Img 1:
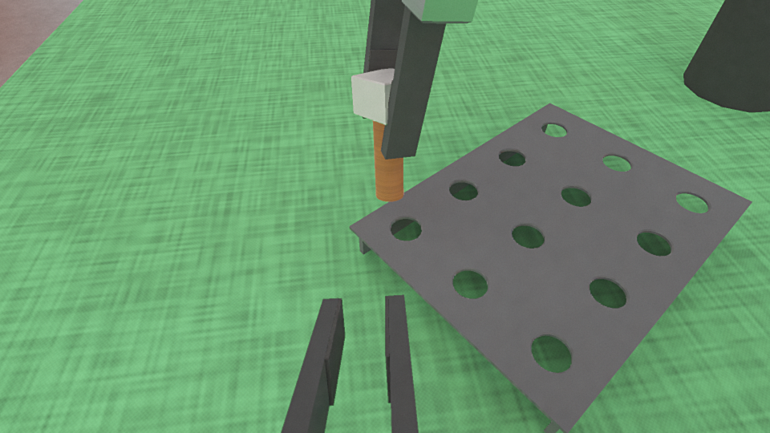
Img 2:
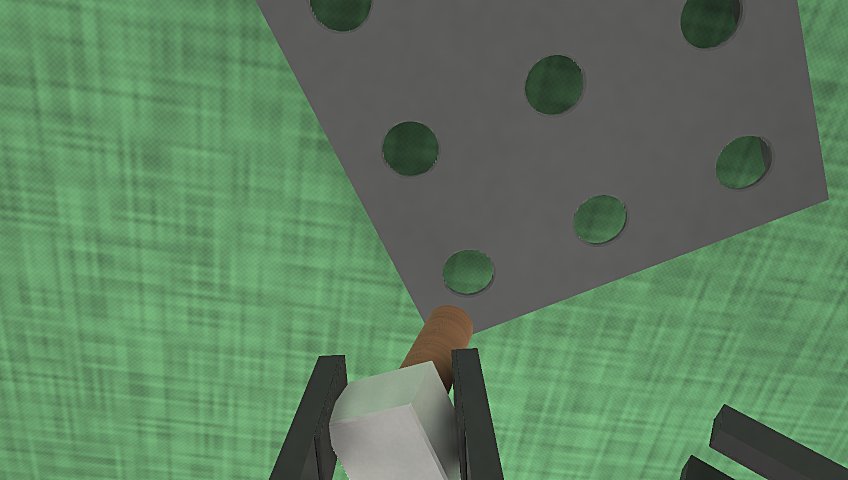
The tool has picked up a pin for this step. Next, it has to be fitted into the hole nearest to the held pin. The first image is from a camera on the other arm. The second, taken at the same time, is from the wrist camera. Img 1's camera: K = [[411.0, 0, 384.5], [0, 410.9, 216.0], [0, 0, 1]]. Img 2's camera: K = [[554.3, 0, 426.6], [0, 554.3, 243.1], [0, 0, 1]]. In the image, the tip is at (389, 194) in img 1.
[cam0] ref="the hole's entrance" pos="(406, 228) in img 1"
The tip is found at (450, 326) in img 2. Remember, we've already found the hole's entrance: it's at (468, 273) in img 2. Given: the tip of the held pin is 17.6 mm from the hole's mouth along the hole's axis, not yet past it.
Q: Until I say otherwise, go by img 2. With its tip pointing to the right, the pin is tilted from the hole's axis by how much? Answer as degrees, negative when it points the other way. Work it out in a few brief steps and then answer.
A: Tip at (450, 326)
50 mm back along its center line: (386, 458)
If it were straight, that would be at (463, 478)
The difference has a component of 74.2 px to the left
At about 5.62 px/mm, that's 74.2 / 5.62 = 13.2 mm
Its tail end leans asin(13.2 / 50) = 15° that way, so its tip points to the right
Final answer: 15

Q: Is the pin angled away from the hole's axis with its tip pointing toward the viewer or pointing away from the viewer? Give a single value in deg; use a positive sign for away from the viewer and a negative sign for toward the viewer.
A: 6

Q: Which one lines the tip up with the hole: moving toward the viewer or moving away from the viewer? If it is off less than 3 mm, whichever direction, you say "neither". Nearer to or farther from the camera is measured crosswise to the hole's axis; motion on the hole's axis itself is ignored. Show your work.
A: Img 2: tip at (450, 326), hole at (468, 273)
Img 1: tip at (389, 194), hole at (406, 228)
Let g be the gap along the axis, d the offset away from img 2's camera, and s the offset to the right in img 2
s ≈ -6.6 mm
In img 2 it looks 12.6 mm out along the axis: 0.46 g + 0.89 d + 0.04 s = 12.6
In img 1 it looks 14.0 mm out along the axis: 0.65 g - 0.36 d - 0.66 s = 14.0
Solving: g = 17.8 mm, d = 5.3 mm
Final answer: toward
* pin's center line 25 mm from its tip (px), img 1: (388, 140)
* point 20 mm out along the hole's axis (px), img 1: (407, 197)
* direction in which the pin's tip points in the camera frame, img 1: [0.03, 0.85, 0.52]
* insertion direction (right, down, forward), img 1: [0.00, 0.67, 0.74]
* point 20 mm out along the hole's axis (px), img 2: (474, 309)
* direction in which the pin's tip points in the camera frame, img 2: [0.26, -0.34, 0.90]
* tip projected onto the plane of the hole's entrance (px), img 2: (447, 293)
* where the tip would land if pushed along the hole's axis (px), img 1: (389, 221)

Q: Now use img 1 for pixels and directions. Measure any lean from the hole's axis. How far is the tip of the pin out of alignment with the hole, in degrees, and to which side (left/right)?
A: 2 degrees, right
